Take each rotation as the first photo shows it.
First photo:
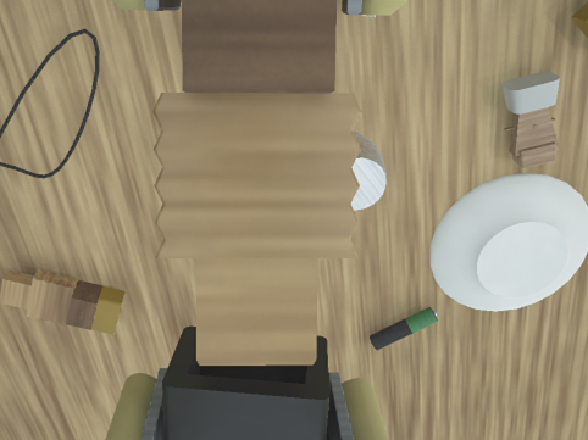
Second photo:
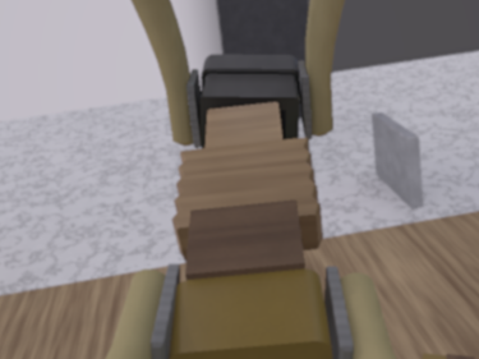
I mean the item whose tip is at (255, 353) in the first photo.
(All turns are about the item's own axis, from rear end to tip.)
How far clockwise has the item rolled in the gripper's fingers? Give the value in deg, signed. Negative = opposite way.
-7
